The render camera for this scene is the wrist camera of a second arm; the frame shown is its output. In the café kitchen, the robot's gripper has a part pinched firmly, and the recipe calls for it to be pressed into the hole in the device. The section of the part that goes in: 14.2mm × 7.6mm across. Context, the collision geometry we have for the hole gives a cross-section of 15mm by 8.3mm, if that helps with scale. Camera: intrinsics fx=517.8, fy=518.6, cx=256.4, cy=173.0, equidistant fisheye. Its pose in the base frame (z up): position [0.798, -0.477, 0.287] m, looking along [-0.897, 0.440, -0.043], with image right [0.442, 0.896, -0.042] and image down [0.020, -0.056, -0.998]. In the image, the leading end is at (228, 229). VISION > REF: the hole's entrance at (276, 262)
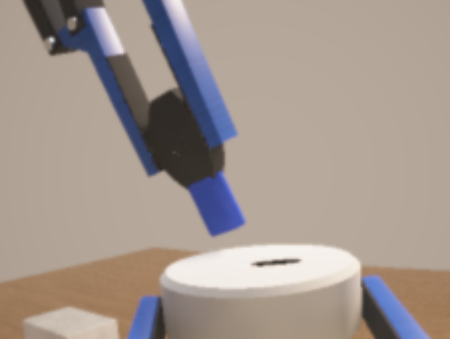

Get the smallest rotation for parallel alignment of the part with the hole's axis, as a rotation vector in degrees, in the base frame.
[-20, 7, 0]
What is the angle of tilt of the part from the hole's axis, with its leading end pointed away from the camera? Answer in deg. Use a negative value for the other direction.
2
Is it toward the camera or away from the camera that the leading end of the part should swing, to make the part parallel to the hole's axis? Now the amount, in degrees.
2° toward
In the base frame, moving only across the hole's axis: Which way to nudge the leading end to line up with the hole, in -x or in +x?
+x
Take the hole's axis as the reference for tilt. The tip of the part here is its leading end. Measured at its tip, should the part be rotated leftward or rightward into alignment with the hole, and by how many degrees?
Leftward, 21°
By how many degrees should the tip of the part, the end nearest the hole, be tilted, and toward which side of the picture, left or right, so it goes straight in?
21° to the left
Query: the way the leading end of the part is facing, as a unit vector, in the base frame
[0.13, 0.37, -0.92]
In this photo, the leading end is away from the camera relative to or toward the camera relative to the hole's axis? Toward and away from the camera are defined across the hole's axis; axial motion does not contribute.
away
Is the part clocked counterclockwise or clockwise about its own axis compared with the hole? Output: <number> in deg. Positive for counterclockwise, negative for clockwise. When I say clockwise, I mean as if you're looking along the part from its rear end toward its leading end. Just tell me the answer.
-34
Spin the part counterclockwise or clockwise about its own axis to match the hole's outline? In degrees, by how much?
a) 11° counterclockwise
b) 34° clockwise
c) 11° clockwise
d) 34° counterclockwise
d
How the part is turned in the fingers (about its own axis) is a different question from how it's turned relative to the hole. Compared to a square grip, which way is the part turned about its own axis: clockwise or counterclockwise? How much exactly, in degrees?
0°
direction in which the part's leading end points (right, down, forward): [0.42, 0.90, 0.08]
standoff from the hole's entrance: 6.2 mm
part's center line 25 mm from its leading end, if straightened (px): (222, 155)
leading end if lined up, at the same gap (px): (274, 240)
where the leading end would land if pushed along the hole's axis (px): (229, 247)
